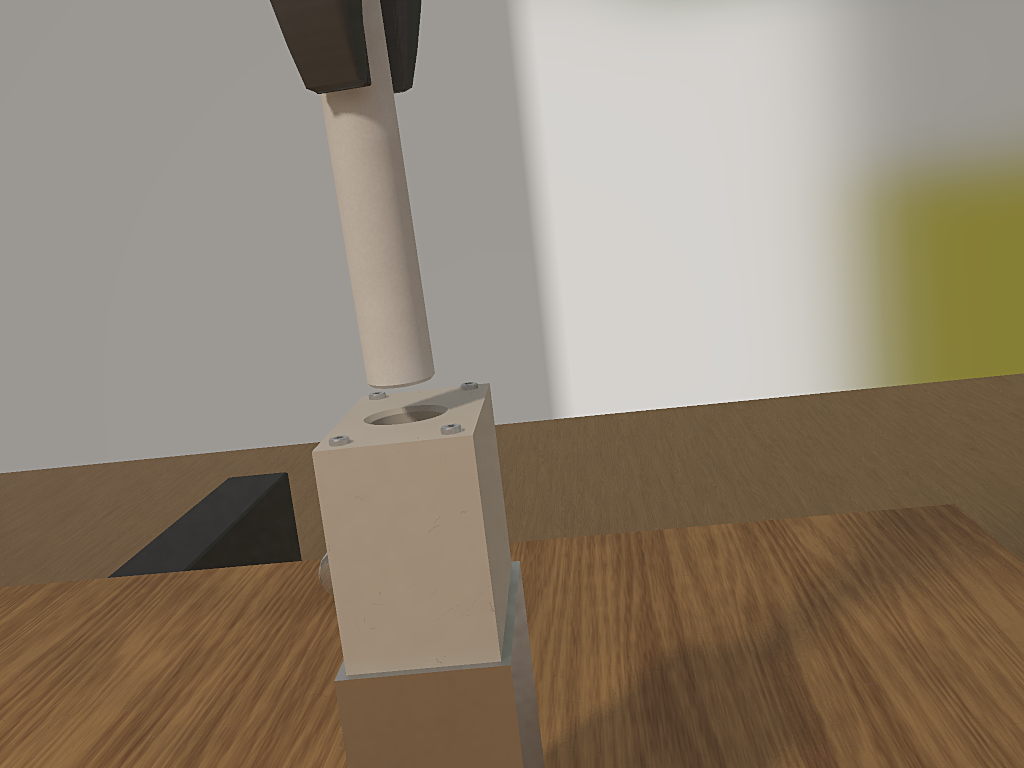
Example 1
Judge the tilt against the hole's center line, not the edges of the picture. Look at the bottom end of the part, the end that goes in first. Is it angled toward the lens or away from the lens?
away
